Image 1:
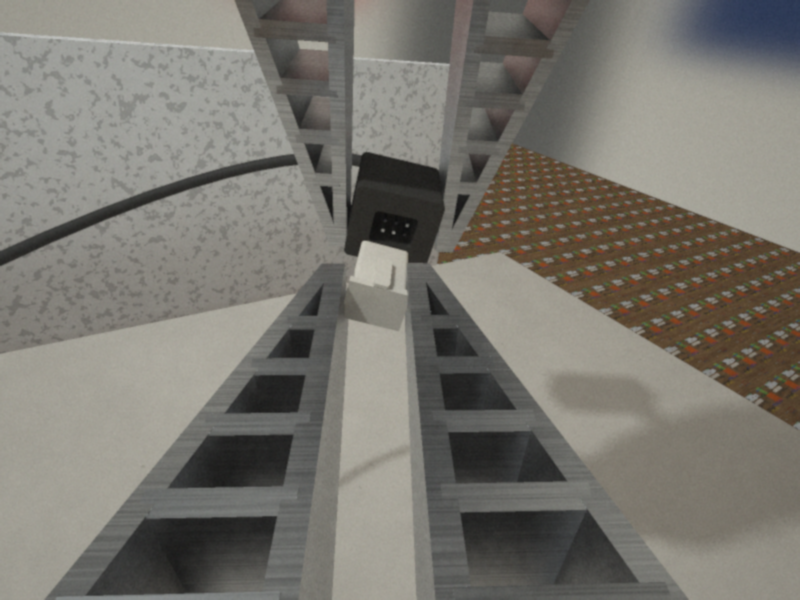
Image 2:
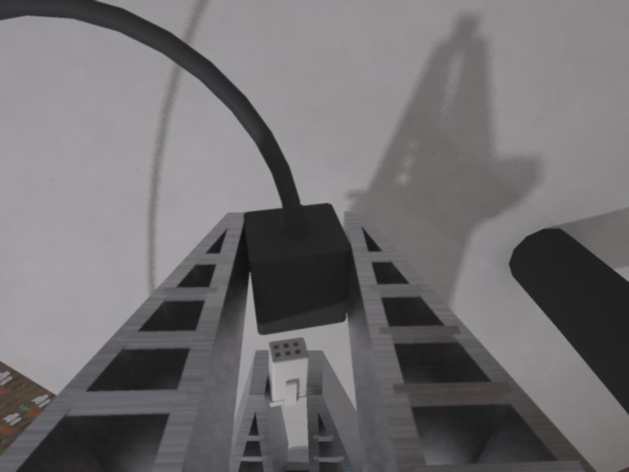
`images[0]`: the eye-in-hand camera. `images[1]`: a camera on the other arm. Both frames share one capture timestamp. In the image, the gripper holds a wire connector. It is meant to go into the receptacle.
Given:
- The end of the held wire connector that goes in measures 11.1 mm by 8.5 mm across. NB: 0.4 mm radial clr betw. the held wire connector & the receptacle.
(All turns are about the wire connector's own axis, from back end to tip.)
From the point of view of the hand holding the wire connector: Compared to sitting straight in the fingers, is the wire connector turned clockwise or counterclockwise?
clockwise

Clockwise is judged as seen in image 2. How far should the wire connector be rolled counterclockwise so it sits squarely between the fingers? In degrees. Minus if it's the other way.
-15
